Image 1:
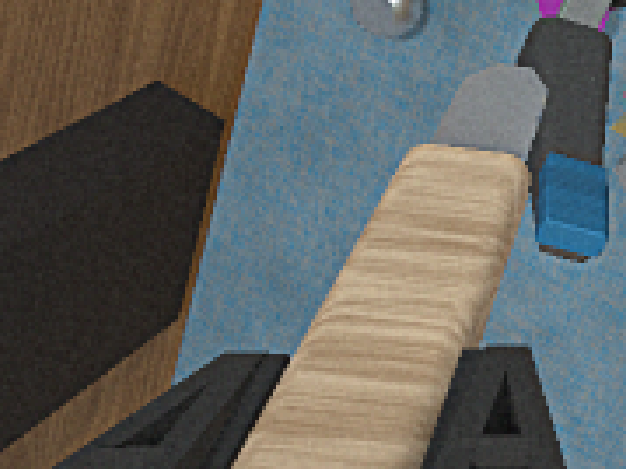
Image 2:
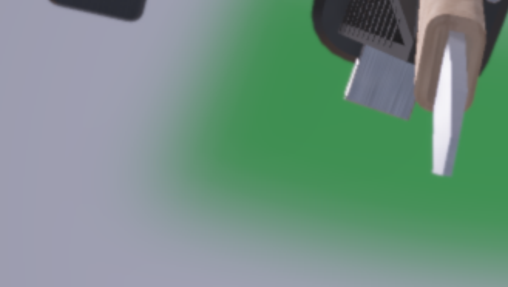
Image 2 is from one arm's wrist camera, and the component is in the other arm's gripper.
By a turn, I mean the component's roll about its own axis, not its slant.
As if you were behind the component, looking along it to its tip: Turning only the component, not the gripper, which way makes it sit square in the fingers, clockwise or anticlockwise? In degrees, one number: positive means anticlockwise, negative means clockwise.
+9.3
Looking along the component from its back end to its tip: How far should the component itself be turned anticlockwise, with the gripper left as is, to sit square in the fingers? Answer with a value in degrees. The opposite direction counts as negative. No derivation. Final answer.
+9.3
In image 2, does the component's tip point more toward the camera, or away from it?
Toward
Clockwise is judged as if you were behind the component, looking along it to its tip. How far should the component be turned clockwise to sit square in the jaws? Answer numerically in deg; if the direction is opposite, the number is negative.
-9.3
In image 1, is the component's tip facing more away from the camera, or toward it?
Away
